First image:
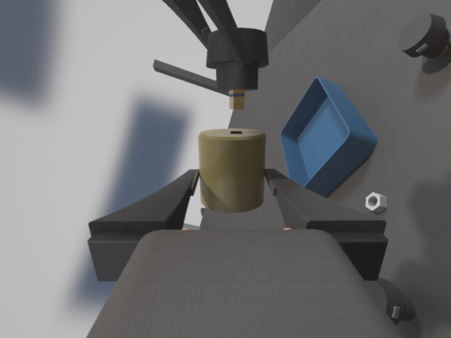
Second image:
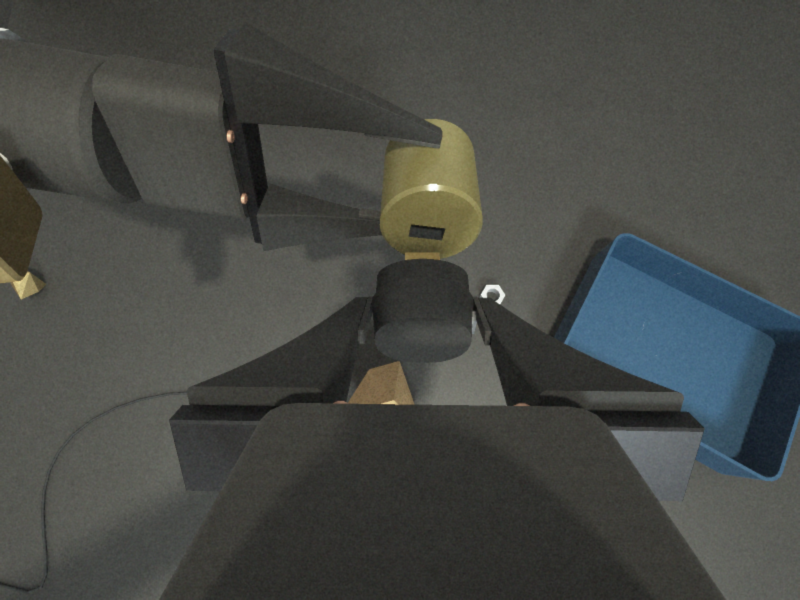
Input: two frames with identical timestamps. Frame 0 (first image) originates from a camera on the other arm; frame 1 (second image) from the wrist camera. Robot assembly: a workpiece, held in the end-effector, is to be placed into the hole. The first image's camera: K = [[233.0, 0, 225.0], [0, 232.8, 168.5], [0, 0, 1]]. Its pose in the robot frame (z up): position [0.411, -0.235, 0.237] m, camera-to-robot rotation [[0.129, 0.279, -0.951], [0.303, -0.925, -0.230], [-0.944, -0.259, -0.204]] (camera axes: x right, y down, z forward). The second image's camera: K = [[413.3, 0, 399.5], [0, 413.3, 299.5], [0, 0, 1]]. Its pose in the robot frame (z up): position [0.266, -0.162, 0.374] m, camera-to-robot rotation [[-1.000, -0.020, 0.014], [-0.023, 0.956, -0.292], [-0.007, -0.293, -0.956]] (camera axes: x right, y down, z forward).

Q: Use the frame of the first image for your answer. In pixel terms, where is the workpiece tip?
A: (236, 109)

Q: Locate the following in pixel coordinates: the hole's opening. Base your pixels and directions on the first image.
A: (236, 132)

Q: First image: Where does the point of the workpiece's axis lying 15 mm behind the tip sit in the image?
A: (236, 84)

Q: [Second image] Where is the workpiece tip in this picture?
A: (422, 257)

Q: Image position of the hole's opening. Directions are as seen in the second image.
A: (426, 232)

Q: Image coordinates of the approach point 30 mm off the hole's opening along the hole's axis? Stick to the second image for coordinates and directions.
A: (427, 285)

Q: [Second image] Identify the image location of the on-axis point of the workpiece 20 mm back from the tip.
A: (422, 295)

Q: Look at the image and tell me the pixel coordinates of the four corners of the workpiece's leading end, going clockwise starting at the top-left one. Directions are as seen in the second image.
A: (405, 252), (438, 252), (437, 262), (406, 262)

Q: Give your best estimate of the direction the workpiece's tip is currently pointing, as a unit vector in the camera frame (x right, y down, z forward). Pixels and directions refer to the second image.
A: [0.02, -0.82, 0.58]

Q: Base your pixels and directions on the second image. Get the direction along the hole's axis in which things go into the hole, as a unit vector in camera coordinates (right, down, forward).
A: [0.02, -0.82, 0.58]

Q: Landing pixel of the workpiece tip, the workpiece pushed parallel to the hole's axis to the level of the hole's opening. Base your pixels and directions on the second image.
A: (421, 231)

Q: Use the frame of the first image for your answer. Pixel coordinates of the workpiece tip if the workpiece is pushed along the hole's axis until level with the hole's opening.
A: (236, 132)

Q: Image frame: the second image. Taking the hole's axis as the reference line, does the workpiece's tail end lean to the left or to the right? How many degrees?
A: 0 degrees

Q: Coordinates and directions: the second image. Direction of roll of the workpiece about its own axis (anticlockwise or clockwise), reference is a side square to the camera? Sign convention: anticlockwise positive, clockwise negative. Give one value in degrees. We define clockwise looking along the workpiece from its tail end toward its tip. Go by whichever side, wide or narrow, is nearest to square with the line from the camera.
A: -1

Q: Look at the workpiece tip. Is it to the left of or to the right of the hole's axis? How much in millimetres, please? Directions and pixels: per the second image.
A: Left, 2.2 mm

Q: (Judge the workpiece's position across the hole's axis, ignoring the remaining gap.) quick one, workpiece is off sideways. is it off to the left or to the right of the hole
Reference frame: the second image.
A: to the left

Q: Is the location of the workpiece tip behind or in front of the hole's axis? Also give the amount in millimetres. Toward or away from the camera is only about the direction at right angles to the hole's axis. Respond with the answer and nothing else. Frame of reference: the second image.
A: In front, 0.5 mm

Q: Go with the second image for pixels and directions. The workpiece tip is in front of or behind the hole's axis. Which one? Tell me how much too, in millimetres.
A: In front, 0.5 mm

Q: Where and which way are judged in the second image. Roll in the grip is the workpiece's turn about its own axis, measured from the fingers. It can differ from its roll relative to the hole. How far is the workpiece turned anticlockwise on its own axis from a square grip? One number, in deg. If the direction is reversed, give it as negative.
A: 0

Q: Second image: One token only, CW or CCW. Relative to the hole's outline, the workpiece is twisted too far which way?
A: CCW

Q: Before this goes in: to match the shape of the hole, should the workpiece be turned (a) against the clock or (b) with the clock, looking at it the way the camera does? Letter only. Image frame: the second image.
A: b

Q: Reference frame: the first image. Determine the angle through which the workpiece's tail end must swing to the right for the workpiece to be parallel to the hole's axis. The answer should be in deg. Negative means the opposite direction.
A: 0
